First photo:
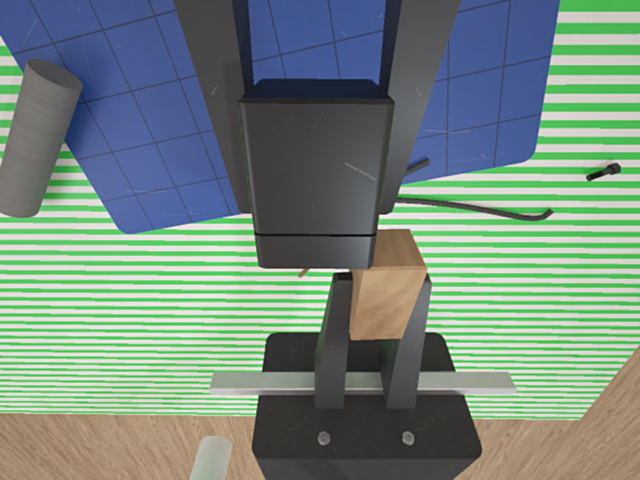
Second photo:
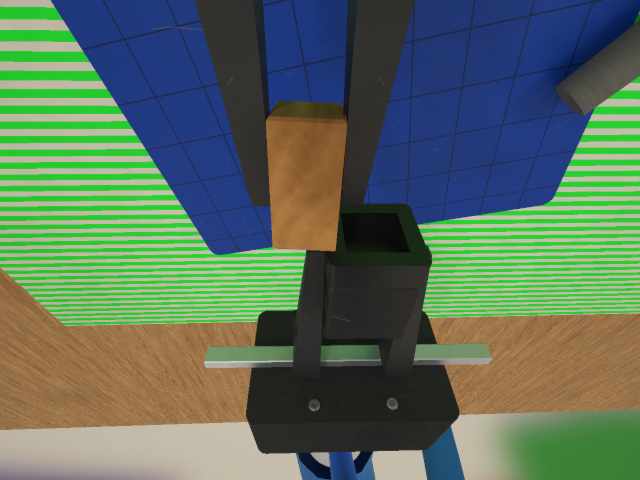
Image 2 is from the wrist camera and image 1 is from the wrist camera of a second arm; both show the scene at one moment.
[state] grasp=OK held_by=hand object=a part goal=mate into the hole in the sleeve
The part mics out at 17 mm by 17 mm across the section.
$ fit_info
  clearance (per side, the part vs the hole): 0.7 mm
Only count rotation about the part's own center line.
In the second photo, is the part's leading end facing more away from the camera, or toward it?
Away
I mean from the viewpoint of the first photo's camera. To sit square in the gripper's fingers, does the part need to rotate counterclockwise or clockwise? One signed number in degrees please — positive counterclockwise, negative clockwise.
-3
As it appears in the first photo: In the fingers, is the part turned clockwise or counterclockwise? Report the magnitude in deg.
Counterclockwise, 3°
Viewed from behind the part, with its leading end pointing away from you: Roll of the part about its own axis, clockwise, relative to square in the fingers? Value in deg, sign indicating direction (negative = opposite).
3
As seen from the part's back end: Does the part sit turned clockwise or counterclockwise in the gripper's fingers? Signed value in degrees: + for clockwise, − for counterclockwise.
3
